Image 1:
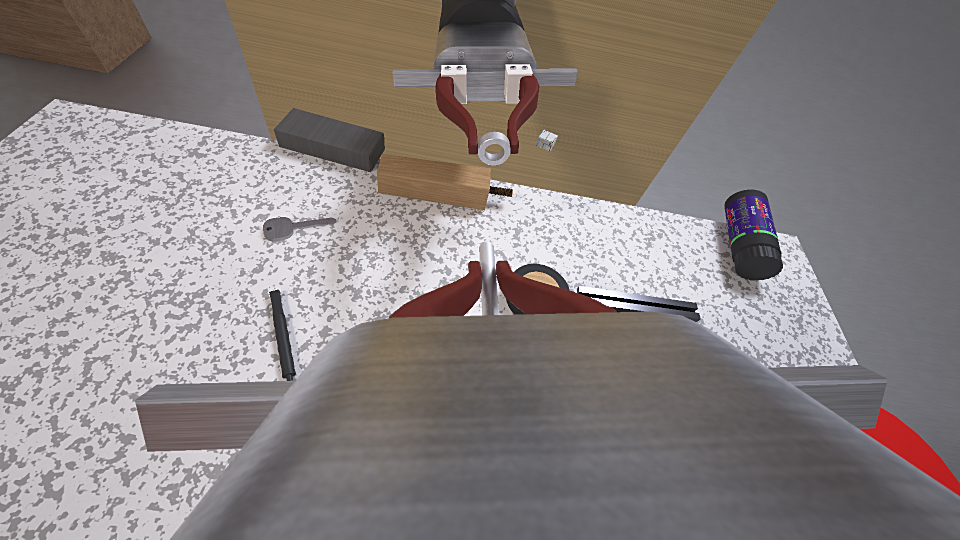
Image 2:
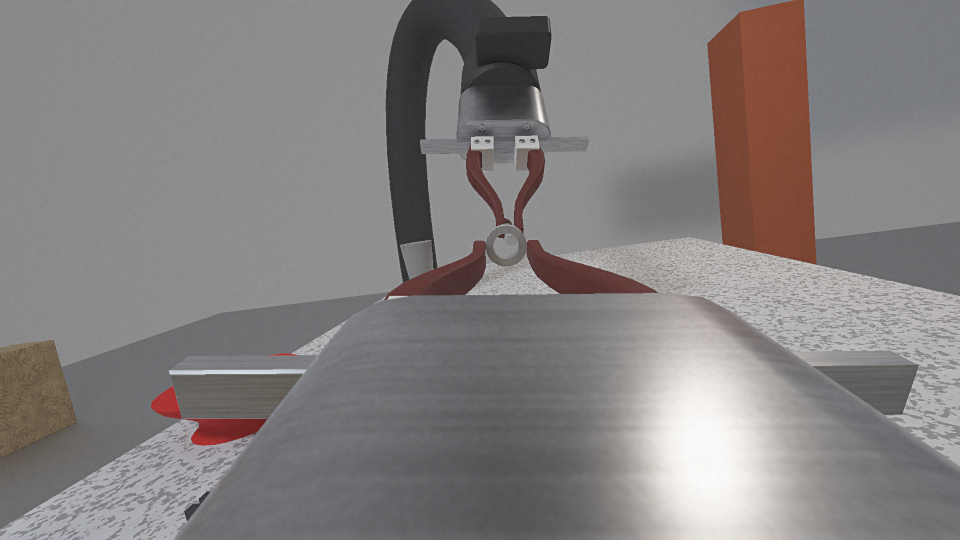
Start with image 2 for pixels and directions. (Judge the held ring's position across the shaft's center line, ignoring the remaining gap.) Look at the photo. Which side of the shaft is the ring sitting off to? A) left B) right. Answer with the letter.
A
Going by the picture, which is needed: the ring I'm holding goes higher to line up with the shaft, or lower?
lower
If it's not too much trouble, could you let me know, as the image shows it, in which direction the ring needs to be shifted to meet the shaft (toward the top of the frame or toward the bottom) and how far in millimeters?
Toward the bottom of the frame, 6.4 mm
